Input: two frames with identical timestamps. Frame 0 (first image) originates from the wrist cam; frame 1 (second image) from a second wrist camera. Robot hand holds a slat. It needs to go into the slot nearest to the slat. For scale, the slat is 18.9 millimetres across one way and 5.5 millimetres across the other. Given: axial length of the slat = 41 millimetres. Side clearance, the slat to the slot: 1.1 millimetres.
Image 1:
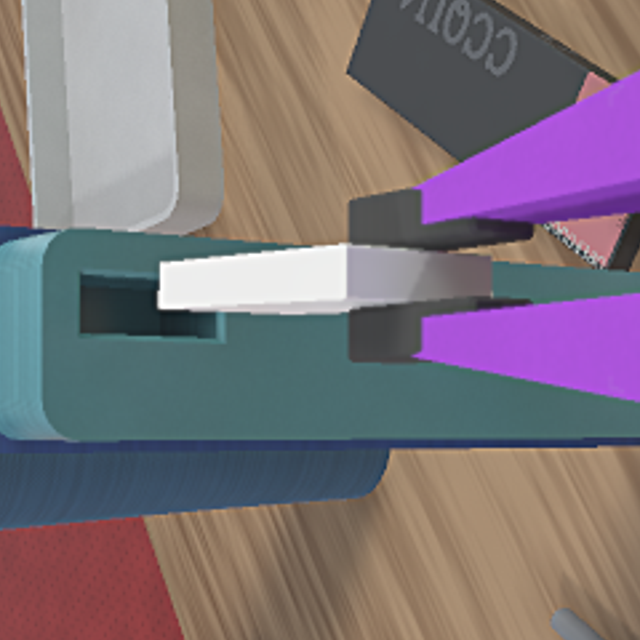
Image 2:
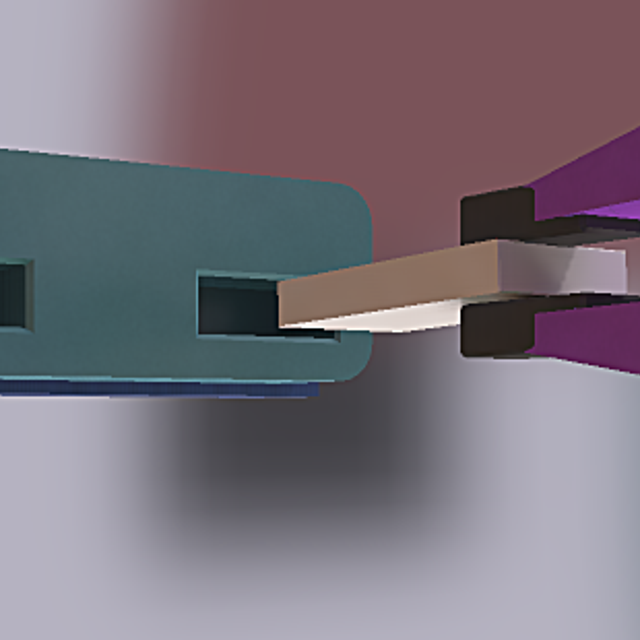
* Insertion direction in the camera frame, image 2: [-0.58, 0.00, 0.82]
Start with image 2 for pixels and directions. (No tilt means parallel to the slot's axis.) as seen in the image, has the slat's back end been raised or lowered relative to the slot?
it's been raised.
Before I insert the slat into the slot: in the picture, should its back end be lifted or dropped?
Dropped
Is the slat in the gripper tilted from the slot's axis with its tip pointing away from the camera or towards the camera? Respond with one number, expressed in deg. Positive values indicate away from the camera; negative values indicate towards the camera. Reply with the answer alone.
-4
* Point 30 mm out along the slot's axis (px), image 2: (395, 292)
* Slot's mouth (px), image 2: (270, 307)
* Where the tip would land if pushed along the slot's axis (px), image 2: (269, 315)
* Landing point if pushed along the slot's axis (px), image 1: (154, 298)
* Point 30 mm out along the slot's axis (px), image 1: (281, 291)
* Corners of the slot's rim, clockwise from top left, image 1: (83, 273), (220, 281), (220, 338), (83, 333)
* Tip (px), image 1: (226, 289)
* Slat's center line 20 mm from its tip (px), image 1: (312, 283)
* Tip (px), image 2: (339, 307)
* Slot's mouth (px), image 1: (153, 306)
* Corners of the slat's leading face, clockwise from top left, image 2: (277, 282), (398, 290), (399, 332), (277, 326)
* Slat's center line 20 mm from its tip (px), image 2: (439, 291)
